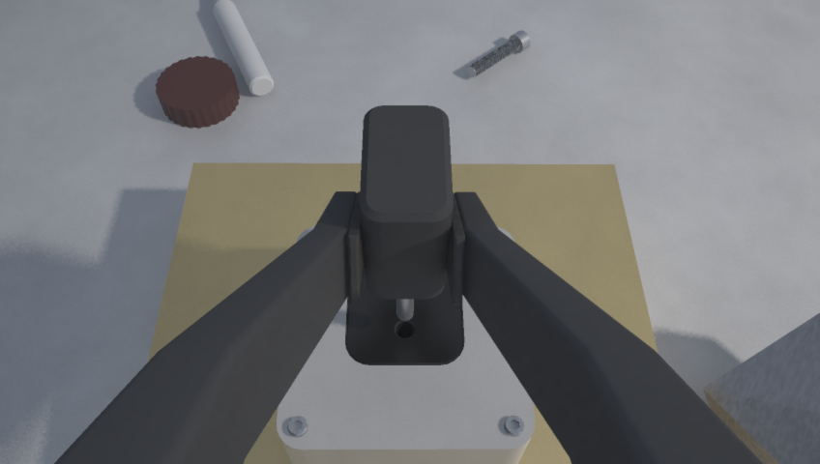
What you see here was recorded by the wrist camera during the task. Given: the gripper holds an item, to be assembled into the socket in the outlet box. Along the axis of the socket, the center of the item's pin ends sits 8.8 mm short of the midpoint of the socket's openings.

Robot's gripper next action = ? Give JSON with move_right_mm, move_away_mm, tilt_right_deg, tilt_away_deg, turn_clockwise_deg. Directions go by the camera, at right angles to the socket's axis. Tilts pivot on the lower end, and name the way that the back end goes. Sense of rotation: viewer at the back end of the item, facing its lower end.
{"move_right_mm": 0.0, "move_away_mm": 0.0, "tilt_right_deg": 0, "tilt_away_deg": 0, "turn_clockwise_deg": 0}
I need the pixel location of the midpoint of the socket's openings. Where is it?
(404, 298)
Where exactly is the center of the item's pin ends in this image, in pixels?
(405, 282)
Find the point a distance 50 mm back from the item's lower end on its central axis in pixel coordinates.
(406, 159)
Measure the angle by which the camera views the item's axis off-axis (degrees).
30.6 deg
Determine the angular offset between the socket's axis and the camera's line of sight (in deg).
29.0 deg
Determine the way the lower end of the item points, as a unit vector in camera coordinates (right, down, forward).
[-0.02, 0.57, 0.82]
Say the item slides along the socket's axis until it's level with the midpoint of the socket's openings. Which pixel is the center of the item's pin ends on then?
(404, 298)
